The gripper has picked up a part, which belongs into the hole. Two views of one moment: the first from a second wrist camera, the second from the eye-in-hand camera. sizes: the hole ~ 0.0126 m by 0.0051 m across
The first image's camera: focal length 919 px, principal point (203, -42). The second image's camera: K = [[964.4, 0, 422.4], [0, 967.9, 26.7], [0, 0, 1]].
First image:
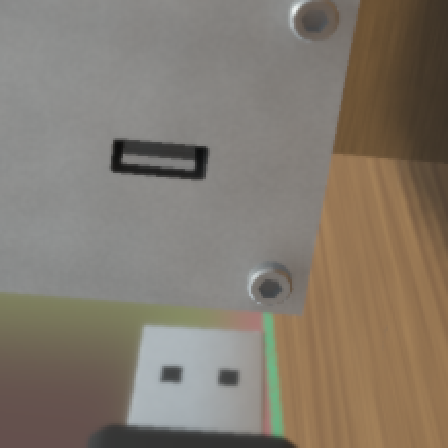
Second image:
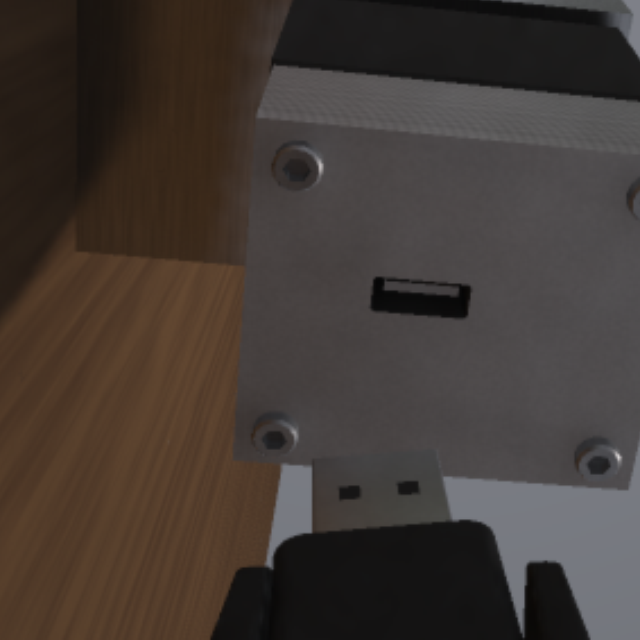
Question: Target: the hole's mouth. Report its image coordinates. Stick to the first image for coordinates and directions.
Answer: (159, 159)

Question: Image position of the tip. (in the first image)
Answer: (204, 342)

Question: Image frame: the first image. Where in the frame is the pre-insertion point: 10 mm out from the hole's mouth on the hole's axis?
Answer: (157, 202)

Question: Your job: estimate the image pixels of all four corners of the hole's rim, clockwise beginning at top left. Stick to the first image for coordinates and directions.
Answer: (113, 137), (209, 146), (204, 180), (109, 172)

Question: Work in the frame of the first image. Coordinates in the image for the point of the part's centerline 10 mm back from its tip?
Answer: (196, 434)

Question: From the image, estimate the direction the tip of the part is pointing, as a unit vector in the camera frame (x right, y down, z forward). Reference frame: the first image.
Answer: [0.07, -0.45, 0.89]

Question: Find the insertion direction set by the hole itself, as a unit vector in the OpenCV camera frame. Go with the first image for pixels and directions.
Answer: [-0.02, -0.31, 0.95]

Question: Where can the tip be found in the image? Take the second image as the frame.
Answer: (375, 473)

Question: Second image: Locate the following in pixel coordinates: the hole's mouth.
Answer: (420, 298)

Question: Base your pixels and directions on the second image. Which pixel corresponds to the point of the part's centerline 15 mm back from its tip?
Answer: (388, 589)

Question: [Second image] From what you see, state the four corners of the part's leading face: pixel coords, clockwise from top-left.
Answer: (311, 456), (437, 447), (437, 489), (312, 499)

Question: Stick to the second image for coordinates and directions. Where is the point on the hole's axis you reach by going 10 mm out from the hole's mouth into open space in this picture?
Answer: (422, 347)

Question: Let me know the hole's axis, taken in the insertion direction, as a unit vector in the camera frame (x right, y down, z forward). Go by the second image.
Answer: [-0.02, -0.31, 0.95]

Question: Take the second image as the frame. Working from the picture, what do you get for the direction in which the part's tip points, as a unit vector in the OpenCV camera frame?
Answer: [-0.12, -0.17, 0.98]

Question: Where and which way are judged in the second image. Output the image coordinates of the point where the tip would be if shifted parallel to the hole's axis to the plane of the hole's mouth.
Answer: (380, 285)

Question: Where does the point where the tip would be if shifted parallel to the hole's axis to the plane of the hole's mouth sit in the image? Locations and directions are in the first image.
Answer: (198, 171)

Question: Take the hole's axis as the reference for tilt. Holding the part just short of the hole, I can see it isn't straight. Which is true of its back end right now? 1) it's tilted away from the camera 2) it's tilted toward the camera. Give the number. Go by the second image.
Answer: 2

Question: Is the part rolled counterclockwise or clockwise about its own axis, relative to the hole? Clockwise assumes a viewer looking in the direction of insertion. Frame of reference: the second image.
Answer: Counterclockwise

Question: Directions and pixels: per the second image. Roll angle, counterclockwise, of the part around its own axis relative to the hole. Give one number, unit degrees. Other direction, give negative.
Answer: 6.4

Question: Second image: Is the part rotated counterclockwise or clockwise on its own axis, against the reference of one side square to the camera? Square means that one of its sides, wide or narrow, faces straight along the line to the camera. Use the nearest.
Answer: Clockwise

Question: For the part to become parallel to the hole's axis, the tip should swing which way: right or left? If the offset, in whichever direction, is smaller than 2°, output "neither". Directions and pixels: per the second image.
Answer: Right

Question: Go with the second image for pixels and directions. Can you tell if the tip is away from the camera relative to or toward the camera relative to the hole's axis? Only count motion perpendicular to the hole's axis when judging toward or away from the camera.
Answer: Toward

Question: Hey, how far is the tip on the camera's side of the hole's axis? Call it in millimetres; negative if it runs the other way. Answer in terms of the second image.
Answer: 1.9

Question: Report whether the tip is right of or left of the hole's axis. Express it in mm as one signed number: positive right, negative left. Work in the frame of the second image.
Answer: -5.1

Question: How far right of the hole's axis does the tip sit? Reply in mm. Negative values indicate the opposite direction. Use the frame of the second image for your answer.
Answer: -5.1

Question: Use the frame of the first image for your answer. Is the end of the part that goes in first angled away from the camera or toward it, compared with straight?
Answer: toward

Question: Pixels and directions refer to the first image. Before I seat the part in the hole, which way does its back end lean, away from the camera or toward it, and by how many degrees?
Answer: Away from the camera, by 8.4 degrees.
